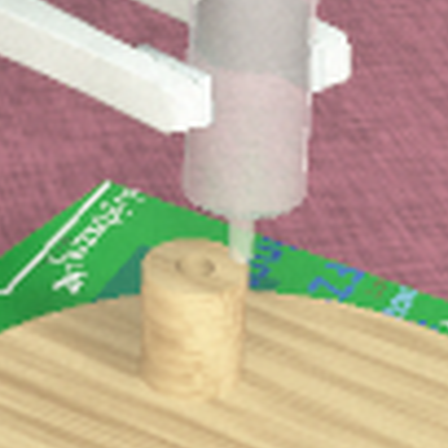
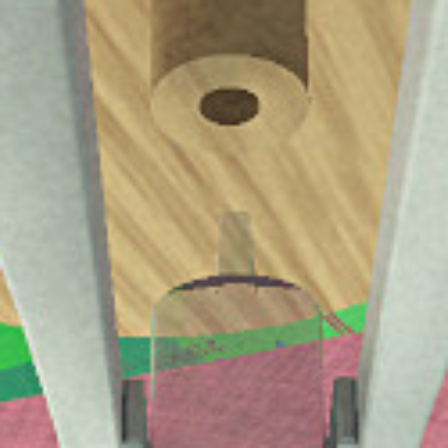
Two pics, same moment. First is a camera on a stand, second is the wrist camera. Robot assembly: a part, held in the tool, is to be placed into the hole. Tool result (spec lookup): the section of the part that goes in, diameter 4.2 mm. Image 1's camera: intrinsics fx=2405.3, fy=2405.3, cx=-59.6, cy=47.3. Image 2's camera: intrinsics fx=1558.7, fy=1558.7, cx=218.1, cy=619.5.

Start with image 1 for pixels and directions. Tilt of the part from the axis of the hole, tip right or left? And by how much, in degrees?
0°
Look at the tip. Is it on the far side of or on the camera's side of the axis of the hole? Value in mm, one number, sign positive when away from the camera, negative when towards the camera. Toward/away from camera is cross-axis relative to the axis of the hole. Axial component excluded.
-7.5
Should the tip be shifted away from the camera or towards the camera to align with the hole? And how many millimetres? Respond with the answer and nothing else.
away, 7.5 mm
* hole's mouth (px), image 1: (195, 266)
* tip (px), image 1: (240, 256)
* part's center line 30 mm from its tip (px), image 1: (249, 74)
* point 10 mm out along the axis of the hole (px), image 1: (197, 208)
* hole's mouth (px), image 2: (229, 106)
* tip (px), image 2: (235, 219)
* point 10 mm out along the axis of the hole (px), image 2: (230, 193)
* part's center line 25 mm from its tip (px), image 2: (237, 437)
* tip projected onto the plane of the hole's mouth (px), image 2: (234, 165)
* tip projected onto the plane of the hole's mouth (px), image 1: (238, 295)
